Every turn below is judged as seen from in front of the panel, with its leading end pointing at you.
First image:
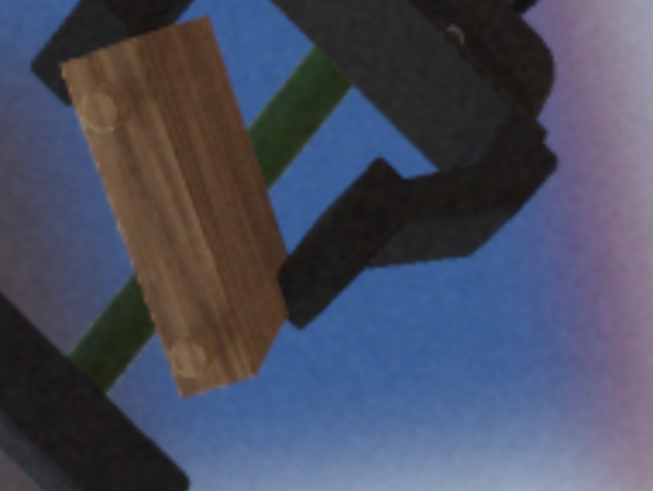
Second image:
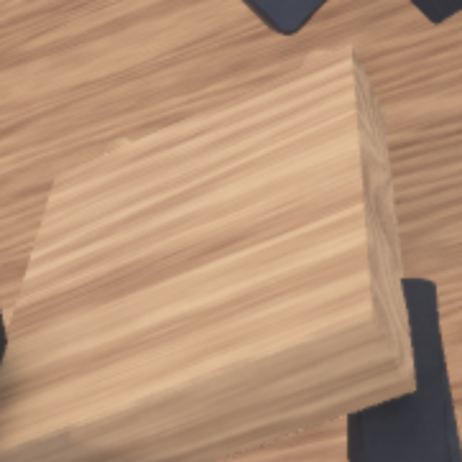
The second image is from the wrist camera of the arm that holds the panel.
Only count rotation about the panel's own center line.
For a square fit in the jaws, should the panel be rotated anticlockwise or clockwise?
Anticlockwise
